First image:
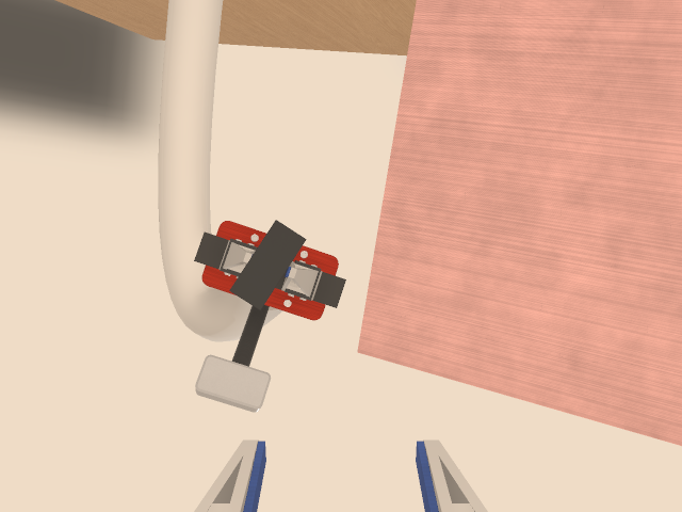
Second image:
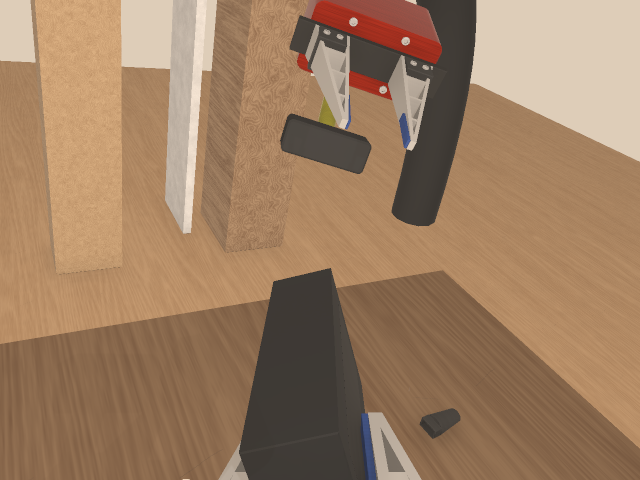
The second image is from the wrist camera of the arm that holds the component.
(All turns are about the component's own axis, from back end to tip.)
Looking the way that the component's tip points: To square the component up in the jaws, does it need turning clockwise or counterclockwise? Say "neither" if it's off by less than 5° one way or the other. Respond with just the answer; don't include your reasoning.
Clockwise
